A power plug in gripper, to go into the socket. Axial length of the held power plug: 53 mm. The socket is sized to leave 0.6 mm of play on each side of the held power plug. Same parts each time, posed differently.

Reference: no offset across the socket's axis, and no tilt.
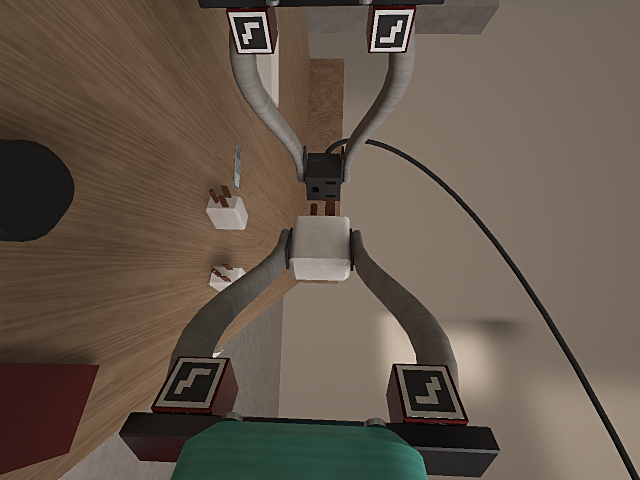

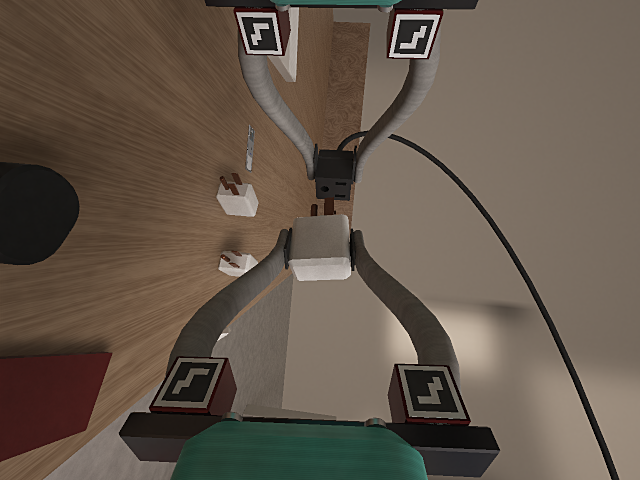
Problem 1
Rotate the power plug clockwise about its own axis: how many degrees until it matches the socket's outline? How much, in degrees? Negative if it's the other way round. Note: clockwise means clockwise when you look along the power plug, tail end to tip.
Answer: 7
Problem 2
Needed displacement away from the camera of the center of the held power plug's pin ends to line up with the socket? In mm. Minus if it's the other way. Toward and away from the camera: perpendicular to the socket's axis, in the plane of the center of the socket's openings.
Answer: -2.9
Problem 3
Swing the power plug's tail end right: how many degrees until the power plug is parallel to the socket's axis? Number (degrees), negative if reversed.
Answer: -4
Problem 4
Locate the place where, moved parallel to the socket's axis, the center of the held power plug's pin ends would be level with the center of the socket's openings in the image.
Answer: (324, 191)

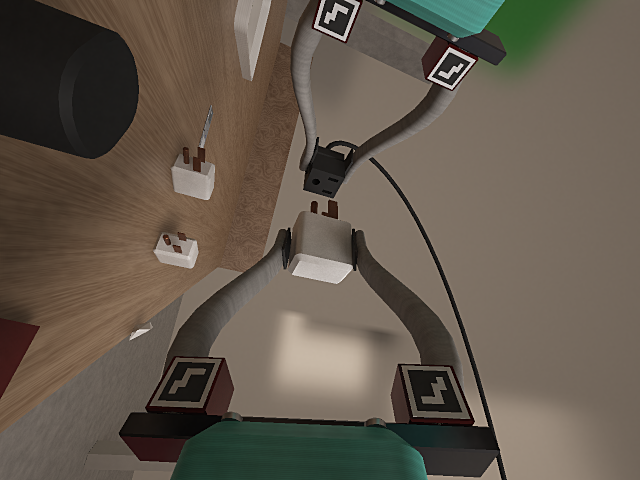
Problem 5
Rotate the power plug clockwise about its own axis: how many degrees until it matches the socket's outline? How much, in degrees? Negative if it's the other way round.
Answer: 0
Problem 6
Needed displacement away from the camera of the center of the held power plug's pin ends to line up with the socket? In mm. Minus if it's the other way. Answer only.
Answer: 0.1
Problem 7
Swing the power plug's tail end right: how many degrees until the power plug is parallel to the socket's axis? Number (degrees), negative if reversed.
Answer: 0
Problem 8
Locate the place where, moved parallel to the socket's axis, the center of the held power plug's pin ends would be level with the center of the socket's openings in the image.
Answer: (323, 184)

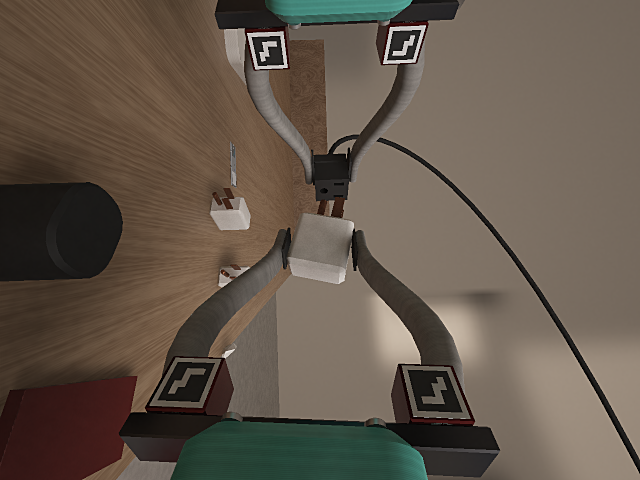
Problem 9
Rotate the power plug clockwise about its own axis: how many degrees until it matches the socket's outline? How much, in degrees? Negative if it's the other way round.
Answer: 0
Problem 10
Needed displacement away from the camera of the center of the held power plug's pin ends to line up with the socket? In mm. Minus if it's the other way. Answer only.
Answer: 9.6
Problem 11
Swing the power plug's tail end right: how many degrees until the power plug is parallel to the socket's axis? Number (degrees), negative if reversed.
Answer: 15
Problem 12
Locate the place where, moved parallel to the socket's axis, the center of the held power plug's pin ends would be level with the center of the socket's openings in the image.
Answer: (330, 181)

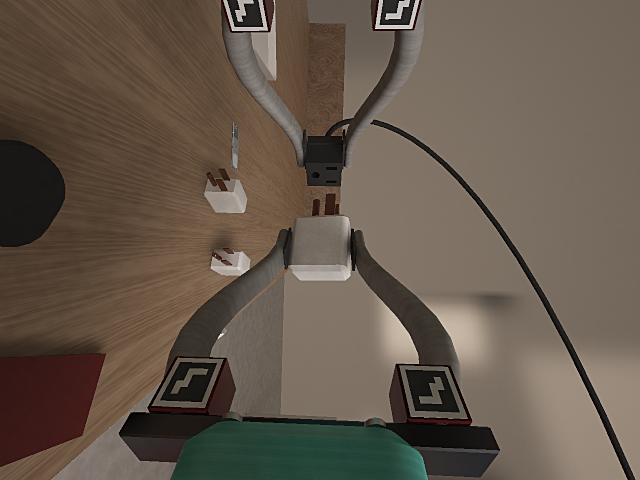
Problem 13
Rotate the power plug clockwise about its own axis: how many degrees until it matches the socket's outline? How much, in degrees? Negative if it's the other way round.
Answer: 11
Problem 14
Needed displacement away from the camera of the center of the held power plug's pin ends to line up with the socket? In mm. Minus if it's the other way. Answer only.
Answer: -2.8
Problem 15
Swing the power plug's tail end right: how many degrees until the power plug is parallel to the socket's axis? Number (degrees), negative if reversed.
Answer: 2
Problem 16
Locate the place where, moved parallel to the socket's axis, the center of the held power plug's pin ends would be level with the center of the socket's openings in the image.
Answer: (326, 178)

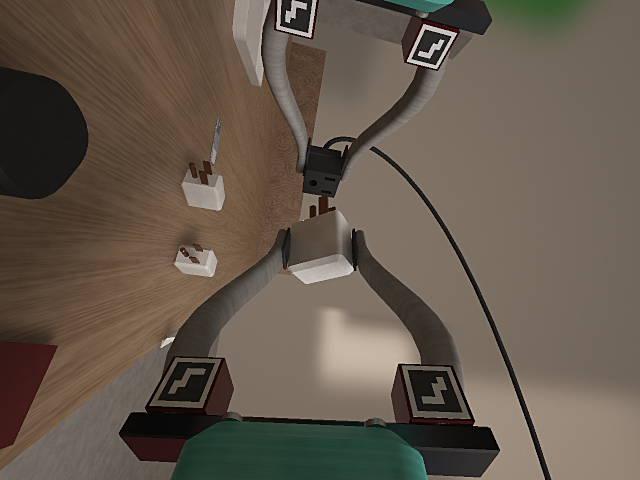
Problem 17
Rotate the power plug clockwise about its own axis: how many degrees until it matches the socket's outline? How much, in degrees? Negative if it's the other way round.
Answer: 37
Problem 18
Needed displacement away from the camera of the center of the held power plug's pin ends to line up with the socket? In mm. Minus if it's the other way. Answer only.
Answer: -1.6
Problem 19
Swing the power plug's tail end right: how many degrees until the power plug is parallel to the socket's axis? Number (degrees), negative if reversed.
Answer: -3
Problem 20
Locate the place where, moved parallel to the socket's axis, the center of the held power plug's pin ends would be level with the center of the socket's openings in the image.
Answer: (321, 186)

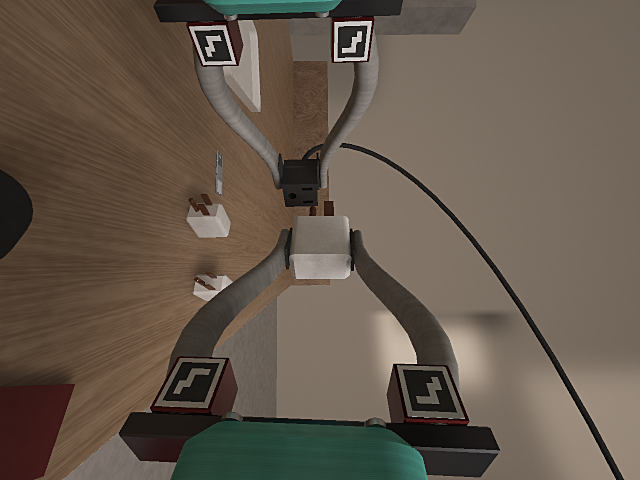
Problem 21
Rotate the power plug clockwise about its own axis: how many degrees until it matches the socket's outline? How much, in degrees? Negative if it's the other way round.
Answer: 0
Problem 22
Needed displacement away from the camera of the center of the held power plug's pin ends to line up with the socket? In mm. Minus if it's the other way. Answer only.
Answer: 0.9
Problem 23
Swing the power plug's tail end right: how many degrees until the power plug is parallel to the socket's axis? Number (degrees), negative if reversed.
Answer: 2
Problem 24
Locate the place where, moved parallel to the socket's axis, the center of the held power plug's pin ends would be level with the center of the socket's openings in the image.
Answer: (321, 195)
